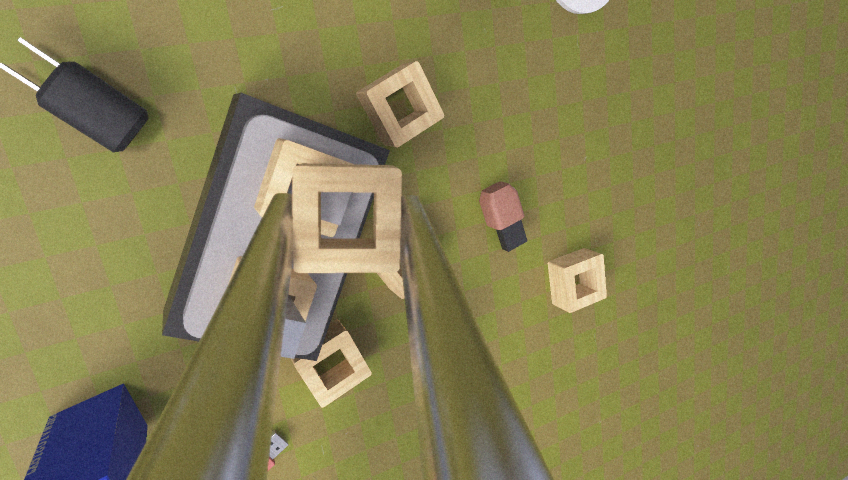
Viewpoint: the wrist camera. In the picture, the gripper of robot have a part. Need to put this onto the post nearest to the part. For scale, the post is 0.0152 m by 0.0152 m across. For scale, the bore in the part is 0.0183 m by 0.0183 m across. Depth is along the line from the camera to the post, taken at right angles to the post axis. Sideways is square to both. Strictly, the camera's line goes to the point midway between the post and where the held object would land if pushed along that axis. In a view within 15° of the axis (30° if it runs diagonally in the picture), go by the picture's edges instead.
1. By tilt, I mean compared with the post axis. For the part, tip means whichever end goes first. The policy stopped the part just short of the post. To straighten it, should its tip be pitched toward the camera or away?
Its tip should be pitched toward the camera.
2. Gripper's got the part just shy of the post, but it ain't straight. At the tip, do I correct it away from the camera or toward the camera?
Toward
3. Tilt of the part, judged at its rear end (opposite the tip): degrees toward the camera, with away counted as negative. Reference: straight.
15.5°
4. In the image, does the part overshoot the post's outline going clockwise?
No.
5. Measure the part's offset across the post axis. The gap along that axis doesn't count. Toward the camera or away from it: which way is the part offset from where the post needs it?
Away
